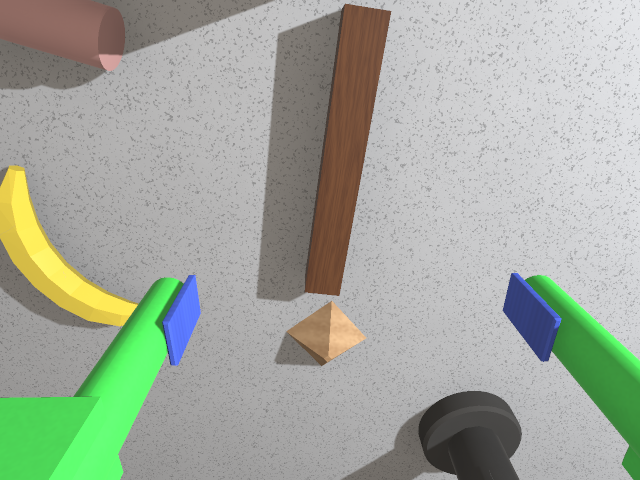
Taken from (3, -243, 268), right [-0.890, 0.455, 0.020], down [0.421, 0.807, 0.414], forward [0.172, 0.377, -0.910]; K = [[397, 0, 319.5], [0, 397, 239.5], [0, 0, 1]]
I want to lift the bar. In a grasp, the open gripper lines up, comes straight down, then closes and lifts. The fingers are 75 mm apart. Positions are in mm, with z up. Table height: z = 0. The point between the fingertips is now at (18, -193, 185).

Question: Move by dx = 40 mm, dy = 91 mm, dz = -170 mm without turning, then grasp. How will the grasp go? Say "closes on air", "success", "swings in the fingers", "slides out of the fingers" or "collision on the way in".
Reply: success

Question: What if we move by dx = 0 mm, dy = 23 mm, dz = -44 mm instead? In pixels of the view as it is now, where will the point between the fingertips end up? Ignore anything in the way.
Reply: (368, 276)

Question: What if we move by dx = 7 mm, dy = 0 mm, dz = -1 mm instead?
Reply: (327, 302)
